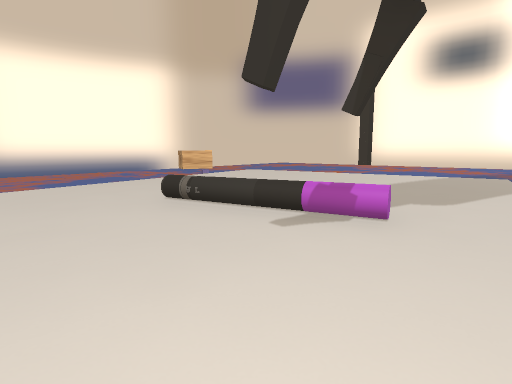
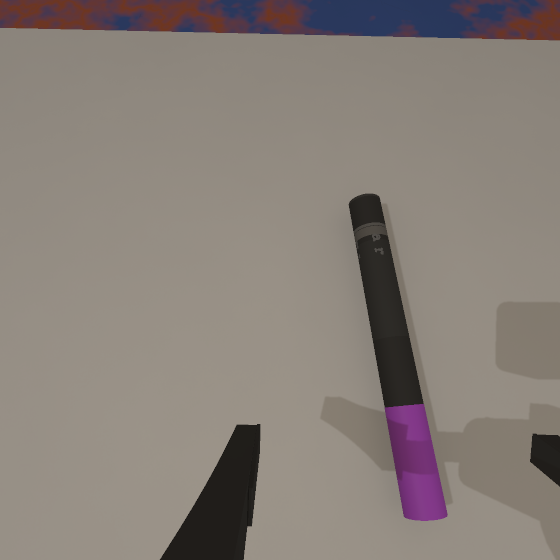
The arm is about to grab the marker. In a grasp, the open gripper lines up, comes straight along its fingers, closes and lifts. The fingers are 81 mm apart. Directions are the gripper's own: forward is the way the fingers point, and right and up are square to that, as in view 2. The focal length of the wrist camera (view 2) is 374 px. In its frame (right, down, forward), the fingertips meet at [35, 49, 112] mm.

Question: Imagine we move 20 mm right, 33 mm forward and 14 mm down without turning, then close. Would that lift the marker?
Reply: No.

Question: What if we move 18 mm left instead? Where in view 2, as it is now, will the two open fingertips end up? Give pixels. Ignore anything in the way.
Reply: [201, 436] and [471, 445]

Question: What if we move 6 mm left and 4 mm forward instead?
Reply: [240, 431] and [502, 440]
